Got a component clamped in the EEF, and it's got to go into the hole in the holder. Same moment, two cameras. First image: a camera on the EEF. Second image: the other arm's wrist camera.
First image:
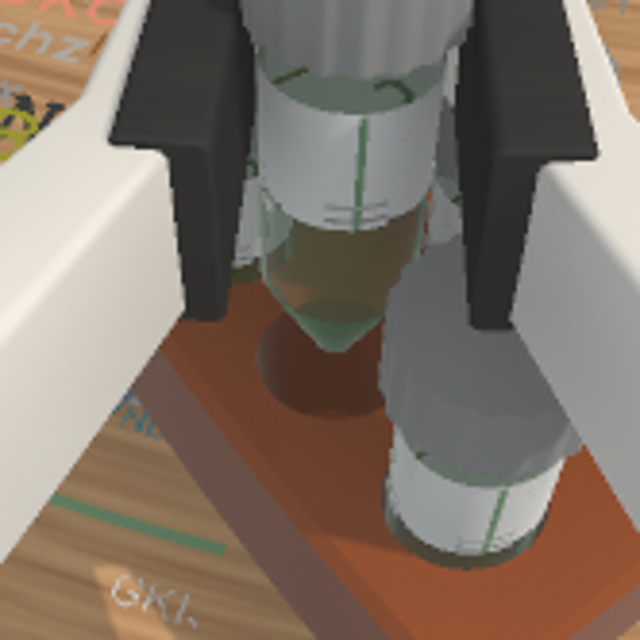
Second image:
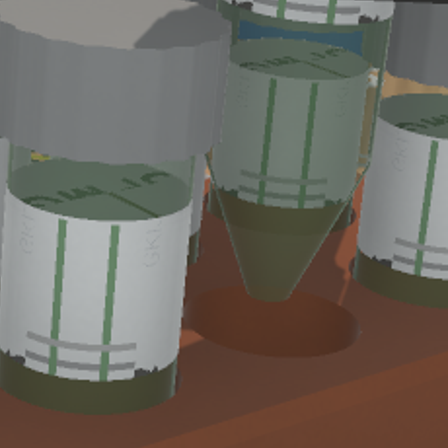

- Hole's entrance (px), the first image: (334, 356)
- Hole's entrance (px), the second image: (271, 320)

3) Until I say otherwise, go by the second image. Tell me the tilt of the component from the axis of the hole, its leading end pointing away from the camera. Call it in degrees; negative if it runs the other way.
-0.8

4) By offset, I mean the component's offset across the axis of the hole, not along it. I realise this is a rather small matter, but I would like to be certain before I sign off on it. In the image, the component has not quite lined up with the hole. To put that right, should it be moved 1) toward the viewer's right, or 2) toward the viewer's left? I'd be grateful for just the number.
1

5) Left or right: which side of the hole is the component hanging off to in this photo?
left
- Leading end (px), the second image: (267, 293)
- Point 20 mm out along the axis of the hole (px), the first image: (338, 267)
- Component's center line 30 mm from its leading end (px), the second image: (299, 44)
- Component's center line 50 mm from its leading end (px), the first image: (351, 67)
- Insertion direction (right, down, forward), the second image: [-0.08, 0.94, 0.33]
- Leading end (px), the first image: (334, 338)
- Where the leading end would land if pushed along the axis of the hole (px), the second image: (264, 320)
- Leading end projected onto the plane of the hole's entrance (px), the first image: (333, 352)
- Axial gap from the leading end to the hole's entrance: 3.3 mm
